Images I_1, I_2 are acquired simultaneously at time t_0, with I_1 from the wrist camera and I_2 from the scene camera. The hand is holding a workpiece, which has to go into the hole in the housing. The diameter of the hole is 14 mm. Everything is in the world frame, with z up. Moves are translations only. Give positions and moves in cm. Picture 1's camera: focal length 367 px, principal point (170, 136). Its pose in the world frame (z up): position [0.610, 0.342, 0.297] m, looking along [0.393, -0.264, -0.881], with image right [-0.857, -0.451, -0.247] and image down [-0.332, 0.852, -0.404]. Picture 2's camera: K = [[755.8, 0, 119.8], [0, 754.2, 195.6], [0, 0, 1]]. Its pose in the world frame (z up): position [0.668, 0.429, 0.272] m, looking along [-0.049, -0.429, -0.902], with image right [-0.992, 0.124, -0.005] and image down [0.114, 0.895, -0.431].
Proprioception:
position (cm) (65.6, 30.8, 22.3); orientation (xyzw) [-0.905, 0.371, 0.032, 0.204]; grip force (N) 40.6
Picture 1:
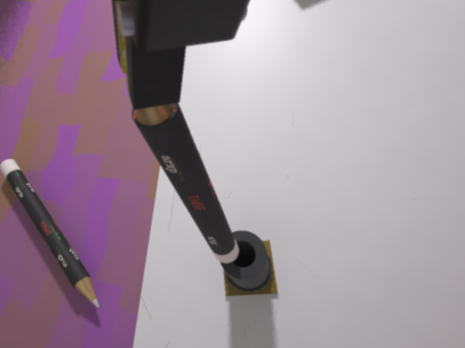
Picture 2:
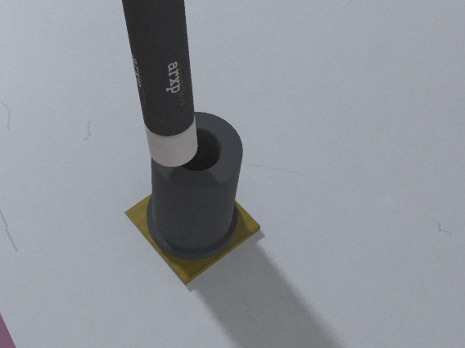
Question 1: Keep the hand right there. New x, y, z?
(65.6, 30.8, 22.3)

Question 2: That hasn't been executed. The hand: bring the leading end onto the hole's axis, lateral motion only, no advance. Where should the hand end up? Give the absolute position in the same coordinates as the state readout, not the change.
(64.9, 30.5, 22.3)

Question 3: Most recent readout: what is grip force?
40.6 N
